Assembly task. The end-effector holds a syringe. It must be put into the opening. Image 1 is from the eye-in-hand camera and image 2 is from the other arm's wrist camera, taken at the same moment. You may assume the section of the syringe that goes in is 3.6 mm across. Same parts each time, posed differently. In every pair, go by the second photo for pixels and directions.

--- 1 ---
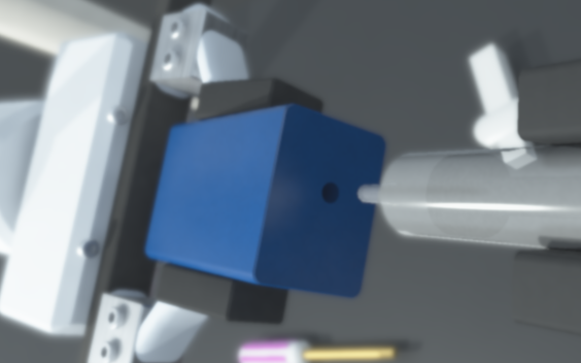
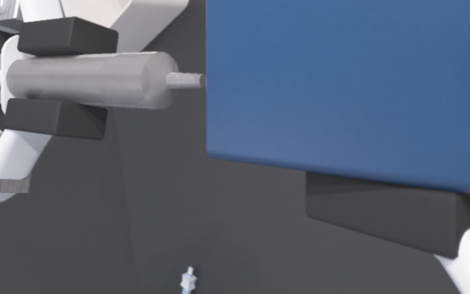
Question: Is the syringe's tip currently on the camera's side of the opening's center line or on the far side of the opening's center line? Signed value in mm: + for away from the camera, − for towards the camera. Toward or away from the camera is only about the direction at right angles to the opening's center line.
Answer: 0
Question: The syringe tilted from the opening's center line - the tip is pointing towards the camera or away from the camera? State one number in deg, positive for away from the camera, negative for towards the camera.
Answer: 0.0
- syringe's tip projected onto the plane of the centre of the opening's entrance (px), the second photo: (243, 81)

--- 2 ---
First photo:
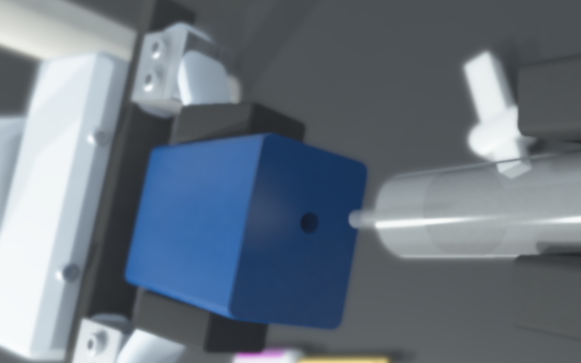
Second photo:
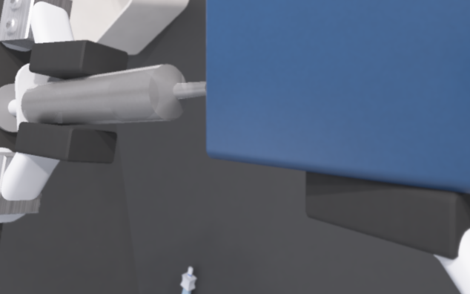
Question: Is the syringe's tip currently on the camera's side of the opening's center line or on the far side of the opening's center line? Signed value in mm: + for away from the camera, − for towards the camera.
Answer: 2
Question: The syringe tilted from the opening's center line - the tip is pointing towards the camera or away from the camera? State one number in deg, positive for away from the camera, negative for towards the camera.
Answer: -2.3
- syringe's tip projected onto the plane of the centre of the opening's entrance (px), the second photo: (249, 89)

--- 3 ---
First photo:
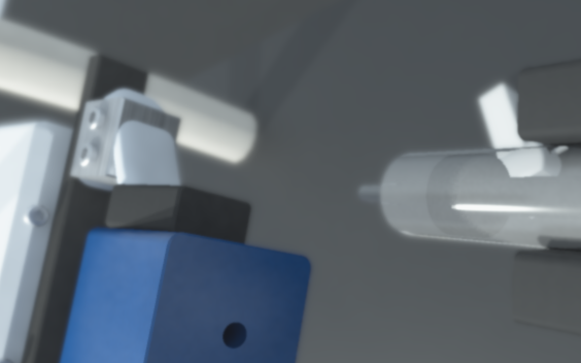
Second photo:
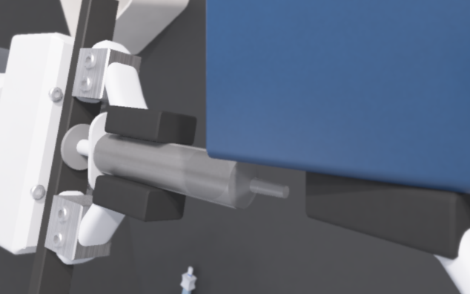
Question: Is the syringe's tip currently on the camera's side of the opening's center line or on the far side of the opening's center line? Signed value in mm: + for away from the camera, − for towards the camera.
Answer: 24
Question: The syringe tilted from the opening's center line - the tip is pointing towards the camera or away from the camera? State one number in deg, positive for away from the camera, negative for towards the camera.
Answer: -3.6
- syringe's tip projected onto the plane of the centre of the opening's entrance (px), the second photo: (286, 192)

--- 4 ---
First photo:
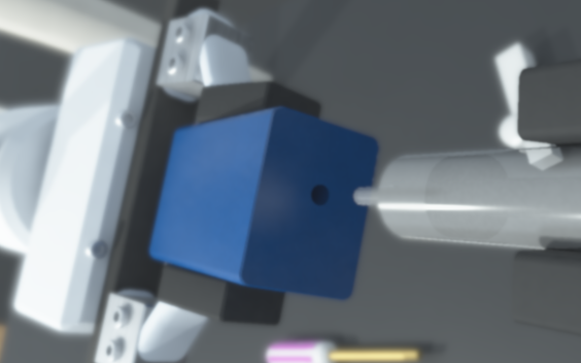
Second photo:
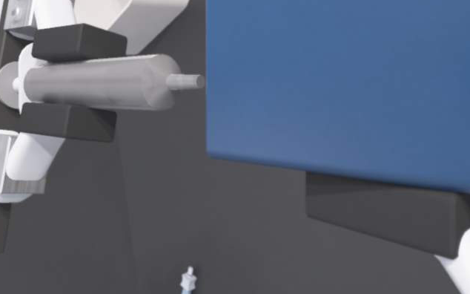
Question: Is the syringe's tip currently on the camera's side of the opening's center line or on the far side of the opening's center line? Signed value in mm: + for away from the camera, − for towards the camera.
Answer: 1
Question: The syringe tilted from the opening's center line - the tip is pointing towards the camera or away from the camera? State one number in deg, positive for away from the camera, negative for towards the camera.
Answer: -4.8
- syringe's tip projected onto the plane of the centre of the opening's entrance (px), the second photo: (245, 82)
